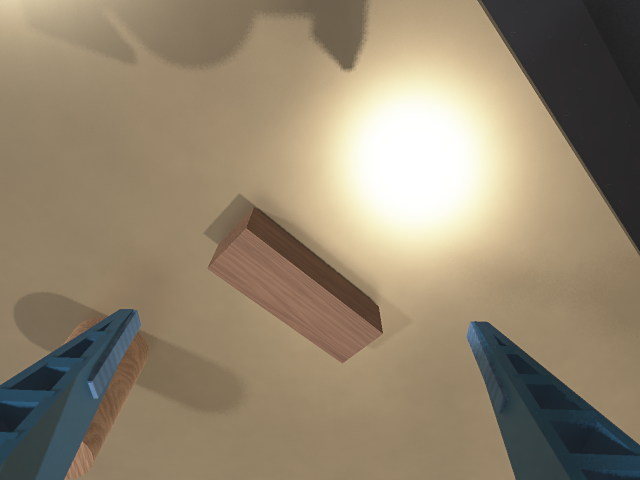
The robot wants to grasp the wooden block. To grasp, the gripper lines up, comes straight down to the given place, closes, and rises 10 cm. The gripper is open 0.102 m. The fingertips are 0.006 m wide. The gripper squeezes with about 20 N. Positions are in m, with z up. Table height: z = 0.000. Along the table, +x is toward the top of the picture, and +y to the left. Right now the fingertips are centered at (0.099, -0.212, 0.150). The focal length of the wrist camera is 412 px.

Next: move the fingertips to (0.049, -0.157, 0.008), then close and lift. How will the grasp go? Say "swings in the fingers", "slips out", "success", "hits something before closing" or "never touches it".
slips out
